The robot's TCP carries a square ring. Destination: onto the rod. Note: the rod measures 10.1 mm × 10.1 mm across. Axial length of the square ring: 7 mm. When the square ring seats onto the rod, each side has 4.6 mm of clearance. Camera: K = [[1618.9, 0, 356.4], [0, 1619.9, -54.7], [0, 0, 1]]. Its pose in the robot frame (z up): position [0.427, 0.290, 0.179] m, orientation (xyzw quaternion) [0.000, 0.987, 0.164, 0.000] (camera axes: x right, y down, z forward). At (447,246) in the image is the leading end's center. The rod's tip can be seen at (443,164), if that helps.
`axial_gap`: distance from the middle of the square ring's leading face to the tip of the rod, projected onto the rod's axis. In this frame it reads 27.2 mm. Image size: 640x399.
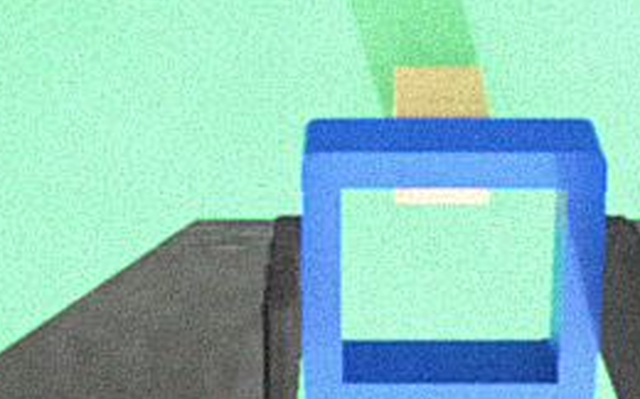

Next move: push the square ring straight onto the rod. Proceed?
Not yet. Move the square ring 5.4 mm to the far side. Then guide it straight on.
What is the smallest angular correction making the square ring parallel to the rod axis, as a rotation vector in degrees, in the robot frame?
[0, 0, 0]
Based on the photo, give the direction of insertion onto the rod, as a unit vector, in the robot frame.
[0.00, 0.00, -1.00]
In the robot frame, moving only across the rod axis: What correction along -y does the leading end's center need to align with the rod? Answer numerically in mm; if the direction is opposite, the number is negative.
-5.3
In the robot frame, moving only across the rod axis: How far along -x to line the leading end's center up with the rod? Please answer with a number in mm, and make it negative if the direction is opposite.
1.1
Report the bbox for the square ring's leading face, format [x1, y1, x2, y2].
[302, 115, 596, 370]
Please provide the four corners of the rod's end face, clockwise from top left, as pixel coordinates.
(405,129), (482,129), (480,198), (404,198)
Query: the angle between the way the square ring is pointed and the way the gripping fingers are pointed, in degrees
10
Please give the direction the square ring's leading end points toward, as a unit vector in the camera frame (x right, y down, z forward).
[0.00, -0.32, 0.95]
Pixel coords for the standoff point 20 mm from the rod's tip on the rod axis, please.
(453,257)
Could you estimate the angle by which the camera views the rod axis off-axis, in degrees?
27
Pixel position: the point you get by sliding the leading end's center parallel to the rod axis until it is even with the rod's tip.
(433,119)
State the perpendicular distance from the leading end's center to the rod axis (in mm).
5.4
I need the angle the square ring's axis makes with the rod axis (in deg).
0
